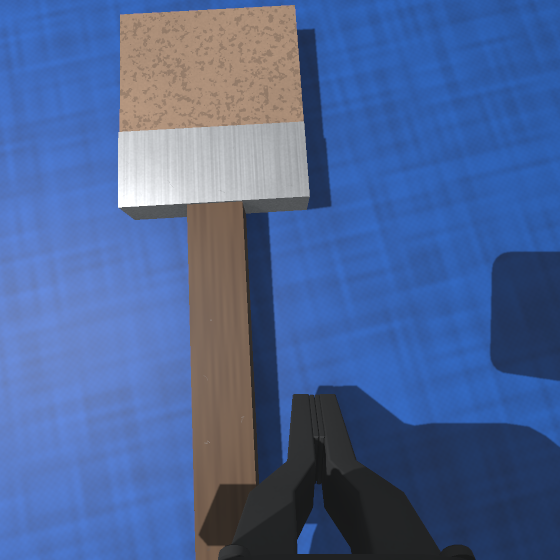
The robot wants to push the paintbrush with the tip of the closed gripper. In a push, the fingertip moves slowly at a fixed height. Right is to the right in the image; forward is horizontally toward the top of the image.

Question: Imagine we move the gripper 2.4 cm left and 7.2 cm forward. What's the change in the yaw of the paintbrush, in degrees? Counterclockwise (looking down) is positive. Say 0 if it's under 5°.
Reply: 0

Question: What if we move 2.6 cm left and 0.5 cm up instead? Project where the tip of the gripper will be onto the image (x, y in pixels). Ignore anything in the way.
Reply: [226, 421]
